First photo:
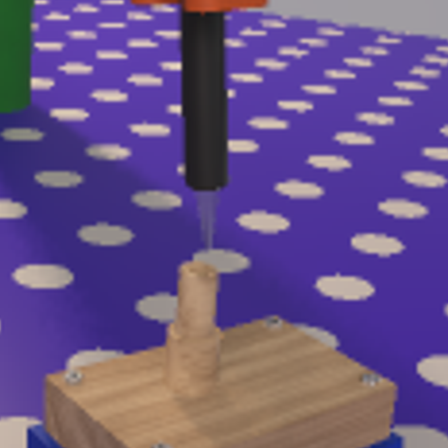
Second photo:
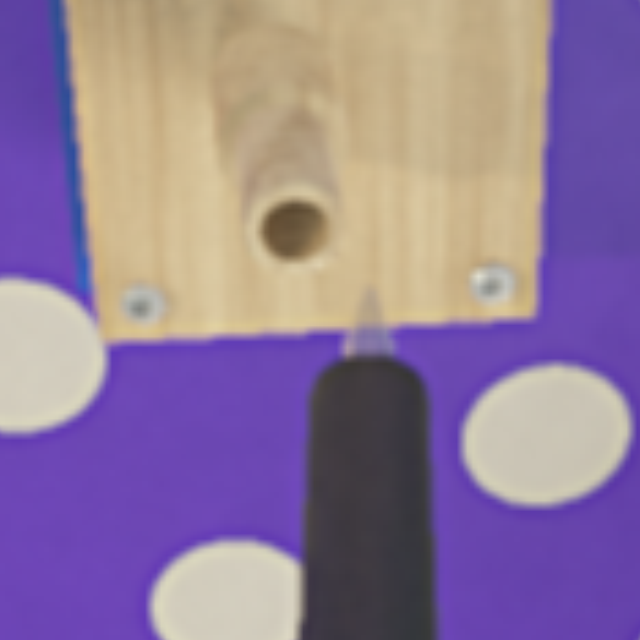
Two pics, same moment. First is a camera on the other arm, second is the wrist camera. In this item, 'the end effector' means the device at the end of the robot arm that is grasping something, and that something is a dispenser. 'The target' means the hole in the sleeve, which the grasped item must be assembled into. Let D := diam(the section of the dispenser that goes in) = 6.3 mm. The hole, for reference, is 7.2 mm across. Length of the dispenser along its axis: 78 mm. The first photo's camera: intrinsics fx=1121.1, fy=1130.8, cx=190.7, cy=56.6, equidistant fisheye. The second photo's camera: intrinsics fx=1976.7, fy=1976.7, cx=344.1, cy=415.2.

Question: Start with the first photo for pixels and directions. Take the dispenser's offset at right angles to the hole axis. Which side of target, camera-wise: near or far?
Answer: Near.
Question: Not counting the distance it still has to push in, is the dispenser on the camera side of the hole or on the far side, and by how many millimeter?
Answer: On the camera side, 6.6 mm.
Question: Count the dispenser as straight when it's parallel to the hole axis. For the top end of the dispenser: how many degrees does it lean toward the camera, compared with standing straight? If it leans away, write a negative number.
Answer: -3°
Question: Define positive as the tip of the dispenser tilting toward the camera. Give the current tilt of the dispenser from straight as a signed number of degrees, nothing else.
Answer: 3
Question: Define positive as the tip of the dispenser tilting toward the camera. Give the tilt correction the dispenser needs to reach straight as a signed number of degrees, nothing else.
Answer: -3
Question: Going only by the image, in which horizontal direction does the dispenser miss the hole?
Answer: Rightward
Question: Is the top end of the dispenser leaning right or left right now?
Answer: Left
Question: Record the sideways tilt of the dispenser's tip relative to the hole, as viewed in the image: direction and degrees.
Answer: Right, 6°
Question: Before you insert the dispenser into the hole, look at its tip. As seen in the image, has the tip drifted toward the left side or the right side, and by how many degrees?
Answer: The right side, 6 degrees
